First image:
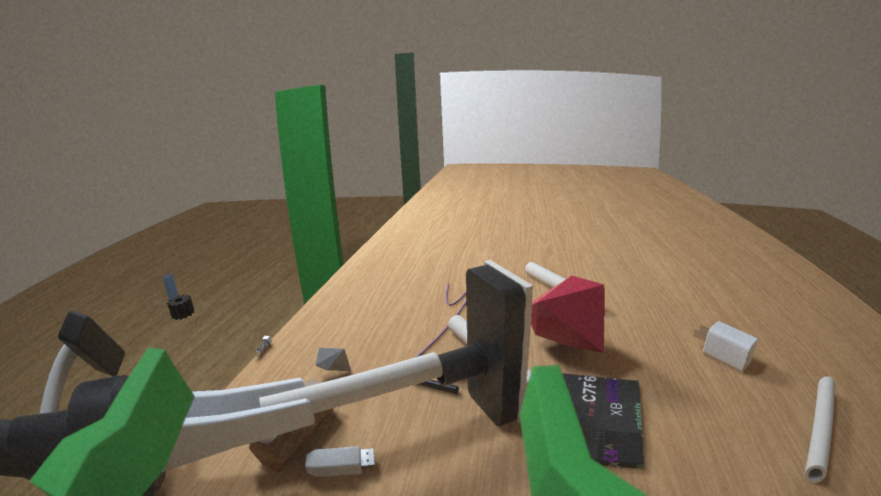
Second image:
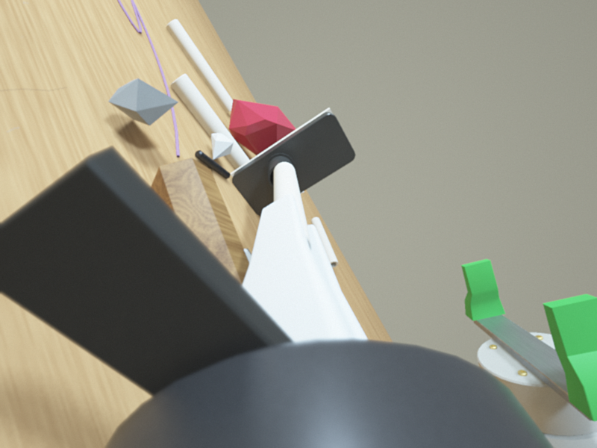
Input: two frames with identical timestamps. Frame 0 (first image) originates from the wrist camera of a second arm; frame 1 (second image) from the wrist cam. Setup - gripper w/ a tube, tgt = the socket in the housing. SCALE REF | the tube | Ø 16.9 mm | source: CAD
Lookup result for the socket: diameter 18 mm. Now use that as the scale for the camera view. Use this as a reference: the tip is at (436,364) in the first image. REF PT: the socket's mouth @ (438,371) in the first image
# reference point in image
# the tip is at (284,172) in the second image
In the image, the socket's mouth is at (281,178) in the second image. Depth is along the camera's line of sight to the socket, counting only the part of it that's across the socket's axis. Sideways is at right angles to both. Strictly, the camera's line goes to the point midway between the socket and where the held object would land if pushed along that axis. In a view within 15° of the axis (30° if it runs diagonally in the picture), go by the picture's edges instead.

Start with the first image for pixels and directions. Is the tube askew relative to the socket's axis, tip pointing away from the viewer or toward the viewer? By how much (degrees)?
0°
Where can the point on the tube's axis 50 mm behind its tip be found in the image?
(364,385)
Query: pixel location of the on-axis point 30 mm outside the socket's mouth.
(396,384)
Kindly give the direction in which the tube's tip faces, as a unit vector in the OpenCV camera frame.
[0.90, -0.19, 0.39]
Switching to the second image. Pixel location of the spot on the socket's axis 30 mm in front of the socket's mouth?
(282,191)
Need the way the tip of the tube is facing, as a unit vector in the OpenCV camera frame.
[-0.07, -0.45, 0.89]
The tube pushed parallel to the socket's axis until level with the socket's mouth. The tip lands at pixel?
(284,172)
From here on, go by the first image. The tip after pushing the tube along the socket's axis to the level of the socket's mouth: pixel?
(437,364)
